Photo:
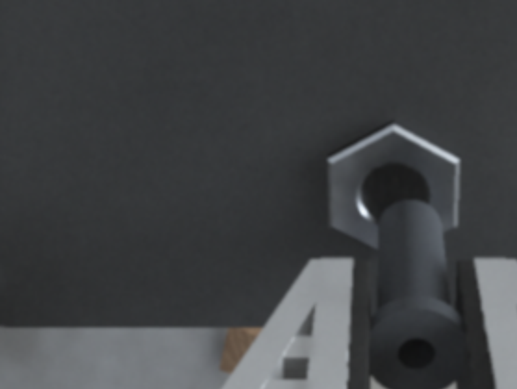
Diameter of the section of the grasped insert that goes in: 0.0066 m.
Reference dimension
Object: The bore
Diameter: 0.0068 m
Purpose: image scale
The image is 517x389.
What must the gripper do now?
Shift the grasped insert 0.002 m left and 0.004 m toward the camera. Then push it straight in.

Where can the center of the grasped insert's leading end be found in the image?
(409, 228)

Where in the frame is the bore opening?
(393, 195)

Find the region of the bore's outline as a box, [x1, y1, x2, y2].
[360, 165, 426, 224]

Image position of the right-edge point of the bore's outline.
(426, 194)

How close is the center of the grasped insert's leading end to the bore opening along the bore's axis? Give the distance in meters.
0.000 m

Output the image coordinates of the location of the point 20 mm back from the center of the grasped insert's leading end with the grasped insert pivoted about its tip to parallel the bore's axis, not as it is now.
(415, 339)

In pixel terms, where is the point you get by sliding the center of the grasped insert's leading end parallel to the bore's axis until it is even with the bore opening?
(409, 227)
